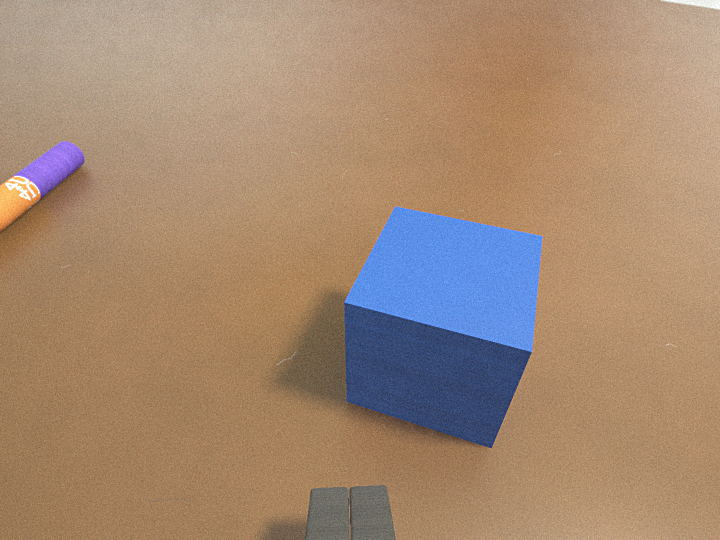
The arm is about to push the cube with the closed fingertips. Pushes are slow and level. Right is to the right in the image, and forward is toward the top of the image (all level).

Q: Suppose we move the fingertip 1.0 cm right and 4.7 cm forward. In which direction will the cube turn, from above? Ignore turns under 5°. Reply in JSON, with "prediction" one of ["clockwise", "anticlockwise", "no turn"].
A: {"prediction": "clockwise"}

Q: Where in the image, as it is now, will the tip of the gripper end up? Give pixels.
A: (381, 348)

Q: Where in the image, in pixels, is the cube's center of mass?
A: (441, 321)

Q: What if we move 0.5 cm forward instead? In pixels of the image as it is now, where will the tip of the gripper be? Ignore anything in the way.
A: (349, 478)
